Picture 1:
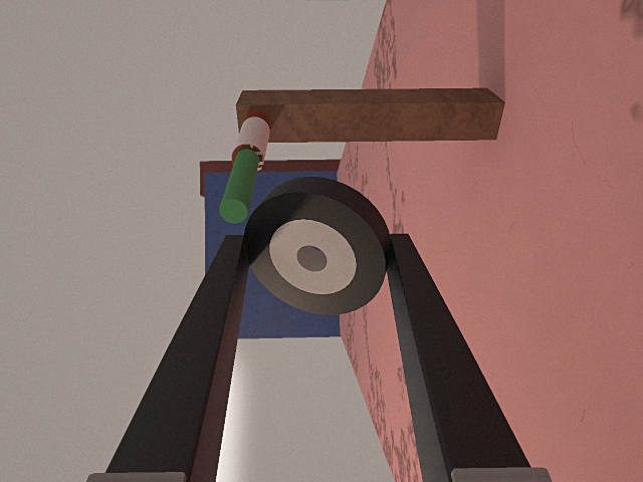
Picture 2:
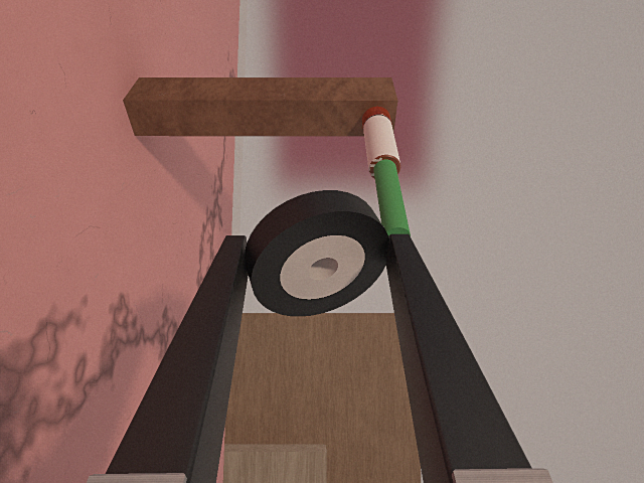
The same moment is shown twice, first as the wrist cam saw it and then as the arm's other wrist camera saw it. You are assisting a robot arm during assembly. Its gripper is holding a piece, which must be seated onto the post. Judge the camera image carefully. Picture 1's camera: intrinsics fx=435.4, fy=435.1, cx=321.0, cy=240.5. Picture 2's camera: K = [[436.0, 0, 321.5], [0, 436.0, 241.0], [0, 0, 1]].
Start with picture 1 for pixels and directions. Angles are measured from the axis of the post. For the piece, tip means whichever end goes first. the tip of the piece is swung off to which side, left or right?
right
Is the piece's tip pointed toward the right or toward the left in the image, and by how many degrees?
Toward the right, 18°
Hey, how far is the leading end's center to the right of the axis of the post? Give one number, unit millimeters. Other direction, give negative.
31.3
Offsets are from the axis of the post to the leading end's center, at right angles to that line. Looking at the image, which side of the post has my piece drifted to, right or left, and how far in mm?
Right, 31.3 mm
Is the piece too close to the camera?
No.
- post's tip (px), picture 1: (233, 211)
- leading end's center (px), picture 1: (322, 239)
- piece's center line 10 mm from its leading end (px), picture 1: (313, 256)
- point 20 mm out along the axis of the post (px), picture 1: (224, 243)
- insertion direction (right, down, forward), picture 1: [-0.03, -0.56, 0.83]
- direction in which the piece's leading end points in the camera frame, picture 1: [0.29, -0.54, 0.79]
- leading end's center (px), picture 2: (312, 245)
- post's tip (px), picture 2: (397, 237)
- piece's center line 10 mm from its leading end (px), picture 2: (321, 265)
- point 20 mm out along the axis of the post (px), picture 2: (404, 278)
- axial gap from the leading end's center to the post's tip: 10.1 mm
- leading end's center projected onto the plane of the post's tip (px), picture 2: (313, 225)
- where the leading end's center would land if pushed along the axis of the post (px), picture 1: (321, 223)
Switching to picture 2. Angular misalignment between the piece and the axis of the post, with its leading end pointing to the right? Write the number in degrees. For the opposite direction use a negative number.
-18
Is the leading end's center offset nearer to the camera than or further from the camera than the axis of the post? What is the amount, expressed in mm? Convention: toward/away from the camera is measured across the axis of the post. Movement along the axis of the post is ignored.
9.1 mm nearer
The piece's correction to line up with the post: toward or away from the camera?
Away
